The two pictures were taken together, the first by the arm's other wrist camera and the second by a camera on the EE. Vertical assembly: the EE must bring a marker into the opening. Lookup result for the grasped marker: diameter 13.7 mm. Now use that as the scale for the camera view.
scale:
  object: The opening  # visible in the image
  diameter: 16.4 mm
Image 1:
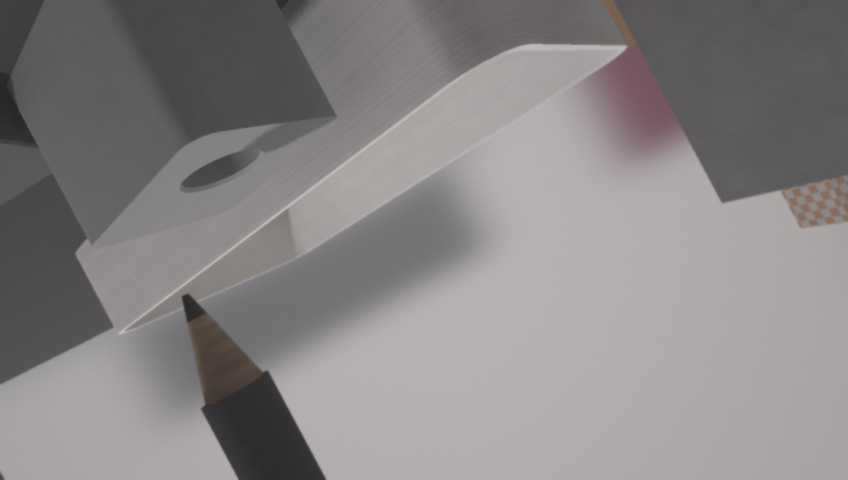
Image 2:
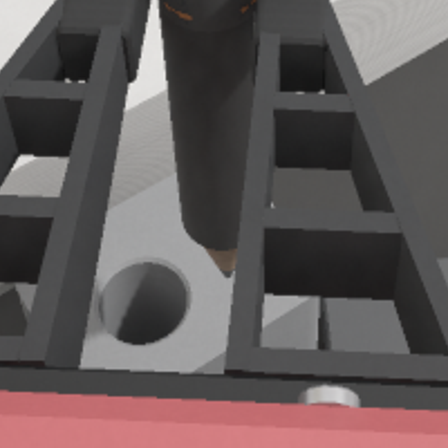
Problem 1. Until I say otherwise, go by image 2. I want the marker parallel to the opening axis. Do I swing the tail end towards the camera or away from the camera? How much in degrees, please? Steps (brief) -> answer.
Leading end at [227, 274]
50 mm back along its center line: [217, 103]
If it were straight, that would be at [217, 103]
The difference has a component of 0.0 px away from the camera
At about 5.71 px/mm, that's 0.0 / 5.71 = 0.0 mm
Its tail end leans asin(0.0 / 50) = 0° that way
Answer: 0 degrees
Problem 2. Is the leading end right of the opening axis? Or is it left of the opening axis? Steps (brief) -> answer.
Leading end at [227, 274], opening at [142, 300]
Gap along the axis ≈ 18.5 mm
Pushed straight in, it lands at [231, 324]
Its miss has a component of 84.9 px right
Scale that way ≈ 5.49 px/mm
Offset = 84.9 / 5.49 = 15.5 mm
Answer: right
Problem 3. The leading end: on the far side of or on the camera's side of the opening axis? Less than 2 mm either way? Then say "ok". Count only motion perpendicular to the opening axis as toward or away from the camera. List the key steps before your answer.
Image 2: leading end at [227, 274], opening at [142, 300]
Image 1: leading end at [184, 294], opening at [223, 171]
Let g be the gap along the axis, d the offset away from image 2's camera, and s the offset to the right in image 2
s ≈ 15.5 mm
In image 2 it looks 1.0 mm out along the axis: 0.46 g + 0.88 d - 0.06 s = 1.0
In image 1 it looks 17.9 mm out along the axis: 0.96 g + 0.24 d + 0.12 s = 17.9
Solving: g = 18.6 mm, d = -7.5 mm
Answer: camera's side
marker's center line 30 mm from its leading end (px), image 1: [258, 432]
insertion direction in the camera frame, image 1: [-0.47, -0.88, 0.00]
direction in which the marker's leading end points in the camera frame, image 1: [-0.47, -0.88, 0.00]
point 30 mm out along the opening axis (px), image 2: [128, 215]
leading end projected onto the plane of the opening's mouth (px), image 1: [139, 209]
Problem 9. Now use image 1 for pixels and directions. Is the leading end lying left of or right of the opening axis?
left
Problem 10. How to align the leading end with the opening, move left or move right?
right
